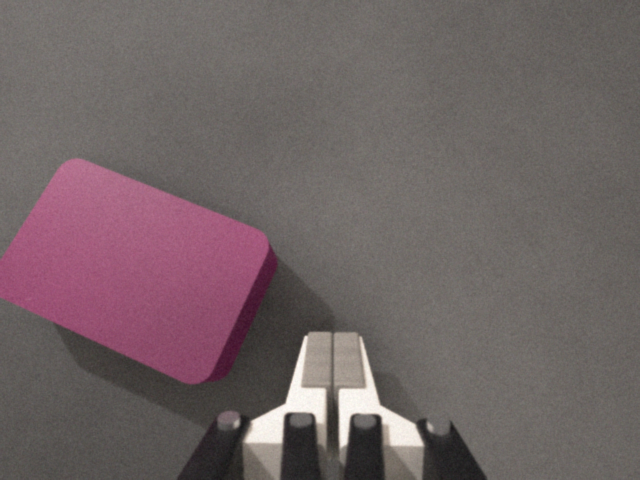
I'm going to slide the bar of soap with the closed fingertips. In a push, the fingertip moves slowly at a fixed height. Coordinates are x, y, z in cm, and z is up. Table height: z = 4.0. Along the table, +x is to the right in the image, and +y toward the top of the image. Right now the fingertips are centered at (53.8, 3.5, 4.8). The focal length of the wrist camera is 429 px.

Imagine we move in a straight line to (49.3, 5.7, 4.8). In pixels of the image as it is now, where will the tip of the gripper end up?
(199, 297)

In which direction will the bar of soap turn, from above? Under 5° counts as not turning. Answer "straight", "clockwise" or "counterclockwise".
straight
